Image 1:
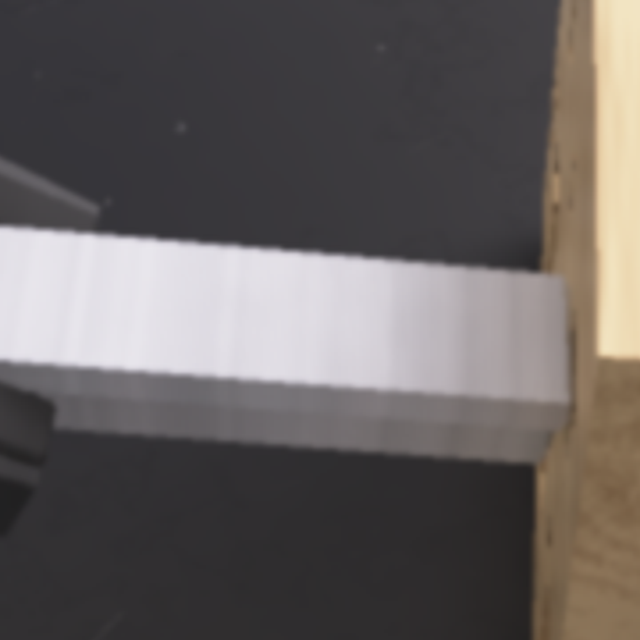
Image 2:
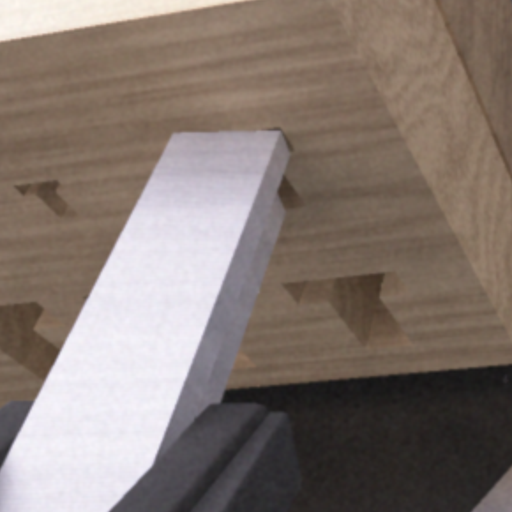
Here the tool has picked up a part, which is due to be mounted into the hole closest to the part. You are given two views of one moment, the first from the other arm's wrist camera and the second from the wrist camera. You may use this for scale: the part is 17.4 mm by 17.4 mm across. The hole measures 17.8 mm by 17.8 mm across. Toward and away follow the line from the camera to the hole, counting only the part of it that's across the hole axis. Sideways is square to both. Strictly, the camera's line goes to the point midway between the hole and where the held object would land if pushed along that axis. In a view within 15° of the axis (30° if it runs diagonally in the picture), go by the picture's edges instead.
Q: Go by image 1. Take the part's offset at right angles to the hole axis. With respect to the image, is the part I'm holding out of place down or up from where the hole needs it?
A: up
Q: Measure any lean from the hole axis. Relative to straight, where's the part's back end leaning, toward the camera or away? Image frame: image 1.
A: It's leaning toward the camera.
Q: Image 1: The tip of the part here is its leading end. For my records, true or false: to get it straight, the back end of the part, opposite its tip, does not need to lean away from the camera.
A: False
